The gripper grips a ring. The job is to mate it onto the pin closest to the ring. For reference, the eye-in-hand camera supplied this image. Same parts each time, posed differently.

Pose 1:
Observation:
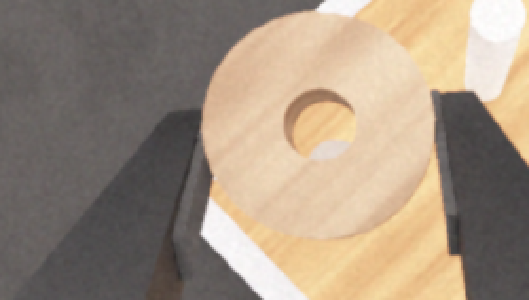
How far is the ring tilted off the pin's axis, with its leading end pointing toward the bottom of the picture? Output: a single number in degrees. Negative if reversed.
0.1

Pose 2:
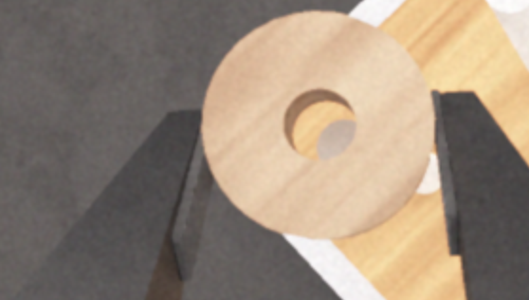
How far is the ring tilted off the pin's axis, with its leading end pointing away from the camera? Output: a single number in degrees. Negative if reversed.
10.5

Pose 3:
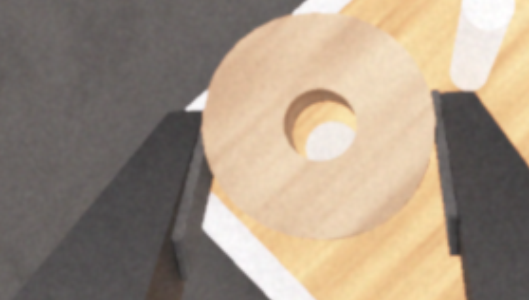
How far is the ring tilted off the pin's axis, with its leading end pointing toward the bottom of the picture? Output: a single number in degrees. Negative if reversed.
0.0

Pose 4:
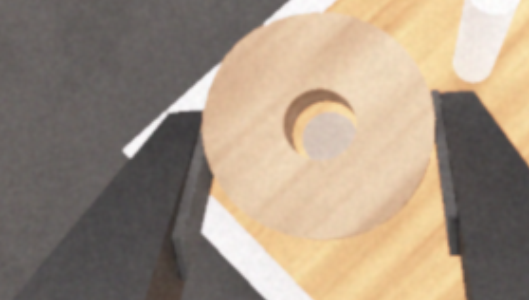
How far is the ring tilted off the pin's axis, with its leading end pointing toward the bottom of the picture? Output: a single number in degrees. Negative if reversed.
0.0

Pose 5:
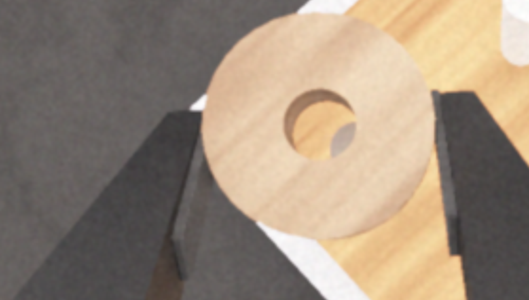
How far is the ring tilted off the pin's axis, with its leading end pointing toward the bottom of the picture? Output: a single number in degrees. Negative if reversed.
4.6

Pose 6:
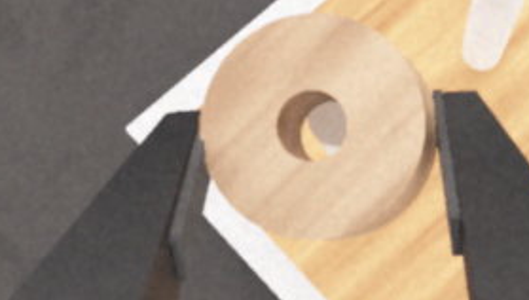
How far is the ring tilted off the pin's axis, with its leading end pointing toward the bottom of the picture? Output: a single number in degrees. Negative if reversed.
-1.1

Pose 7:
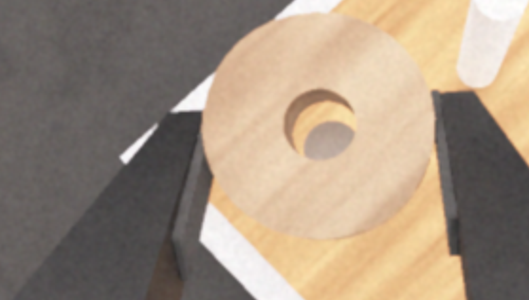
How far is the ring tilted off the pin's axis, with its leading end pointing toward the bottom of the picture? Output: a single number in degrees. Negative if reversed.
0.0

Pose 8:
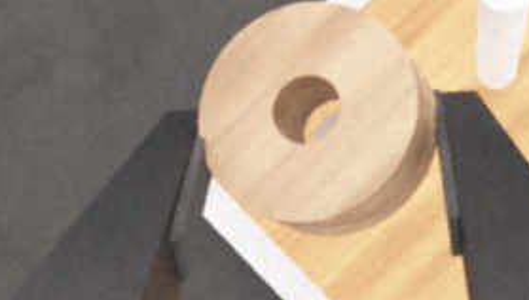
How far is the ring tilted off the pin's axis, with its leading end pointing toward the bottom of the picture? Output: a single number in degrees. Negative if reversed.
6.5
